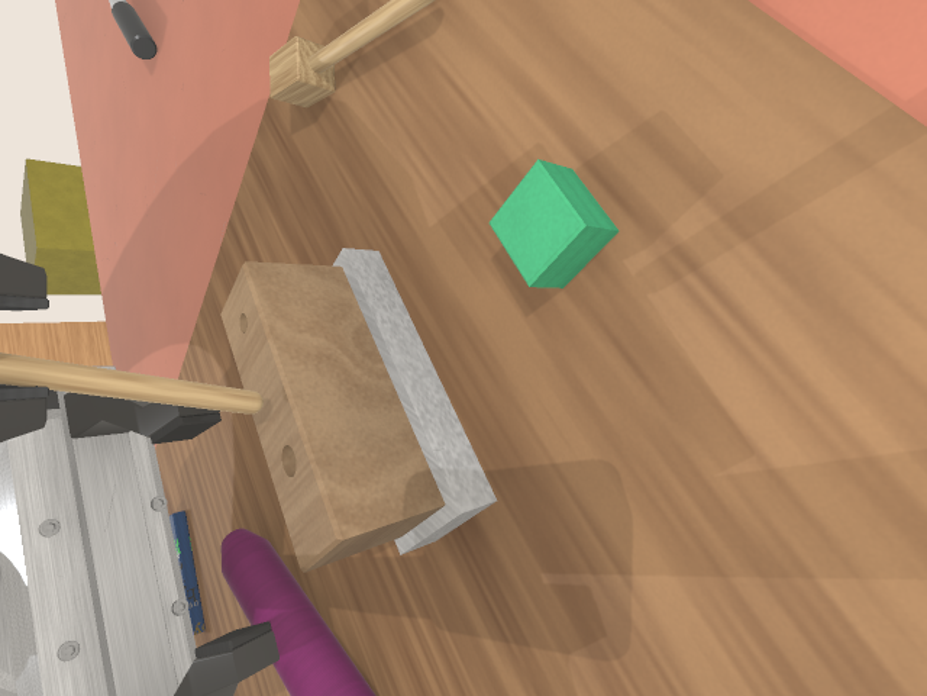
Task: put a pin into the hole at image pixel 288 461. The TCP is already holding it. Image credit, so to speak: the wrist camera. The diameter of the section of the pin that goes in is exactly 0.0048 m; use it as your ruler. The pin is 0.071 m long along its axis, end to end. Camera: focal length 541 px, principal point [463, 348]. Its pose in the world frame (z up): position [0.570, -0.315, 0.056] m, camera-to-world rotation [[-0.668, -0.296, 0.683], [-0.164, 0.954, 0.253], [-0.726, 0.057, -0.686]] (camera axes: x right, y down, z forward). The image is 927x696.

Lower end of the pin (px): [262, 404]
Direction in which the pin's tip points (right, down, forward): [0.71, 0.20, 0.67]
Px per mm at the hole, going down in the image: 4.9
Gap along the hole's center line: 2.8 mm
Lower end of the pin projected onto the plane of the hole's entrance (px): [275, 402]

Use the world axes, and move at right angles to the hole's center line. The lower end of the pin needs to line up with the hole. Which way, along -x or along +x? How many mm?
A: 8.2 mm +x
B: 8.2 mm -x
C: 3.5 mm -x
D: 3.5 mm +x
B

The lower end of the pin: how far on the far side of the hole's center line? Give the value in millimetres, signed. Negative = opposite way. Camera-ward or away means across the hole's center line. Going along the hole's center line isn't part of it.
2.7

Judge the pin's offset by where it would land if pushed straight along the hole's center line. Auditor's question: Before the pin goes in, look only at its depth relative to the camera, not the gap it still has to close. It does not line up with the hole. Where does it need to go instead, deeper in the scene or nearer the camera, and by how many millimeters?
Nearer the camera, 2.7 mm

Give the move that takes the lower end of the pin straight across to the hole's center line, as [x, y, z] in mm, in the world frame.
[-8.2, 9.8, 0.0]

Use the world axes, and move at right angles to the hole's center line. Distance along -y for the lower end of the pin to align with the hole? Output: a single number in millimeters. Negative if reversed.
-9.8

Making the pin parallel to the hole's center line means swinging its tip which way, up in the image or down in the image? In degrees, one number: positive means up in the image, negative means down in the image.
15

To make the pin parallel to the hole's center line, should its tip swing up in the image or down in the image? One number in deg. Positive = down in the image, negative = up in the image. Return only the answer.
-15
